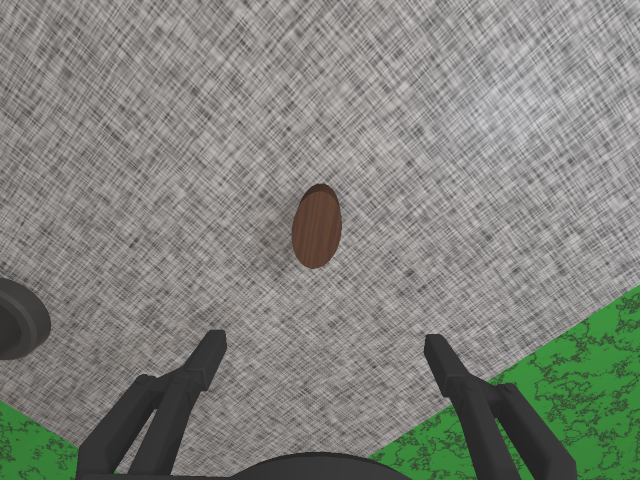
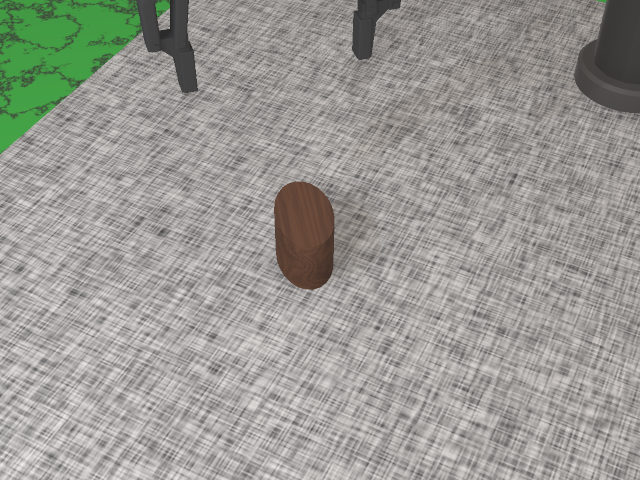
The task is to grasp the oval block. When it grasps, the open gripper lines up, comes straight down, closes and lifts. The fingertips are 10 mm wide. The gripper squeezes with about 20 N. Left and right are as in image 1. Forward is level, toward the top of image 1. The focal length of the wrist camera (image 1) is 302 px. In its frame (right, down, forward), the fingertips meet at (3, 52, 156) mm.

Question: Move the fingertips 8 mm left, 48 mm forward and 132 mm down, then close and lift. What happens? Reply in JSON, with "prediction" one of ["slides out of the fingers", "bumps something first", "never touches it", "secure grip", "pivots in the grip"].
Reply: {"prediction": "secure grip"}

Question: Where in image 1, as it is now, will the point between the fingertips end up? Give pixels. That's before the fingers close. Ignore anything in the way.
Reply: (317, 198)

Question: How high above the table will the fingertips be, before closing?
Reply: 8 mm
